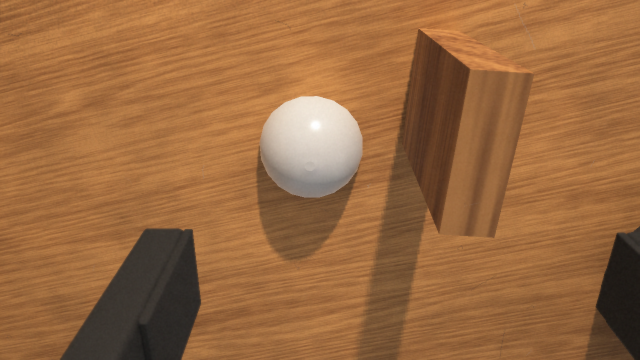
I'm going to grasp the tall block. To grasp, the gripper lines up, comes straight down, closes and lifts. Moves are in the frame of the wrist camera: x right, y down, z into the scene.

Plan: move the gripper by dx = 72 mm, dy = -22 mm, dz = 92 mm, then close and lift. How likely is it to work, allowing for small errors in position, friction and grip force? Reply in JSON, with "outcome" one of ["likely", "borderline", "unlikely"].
{"outcome": "borderline"}
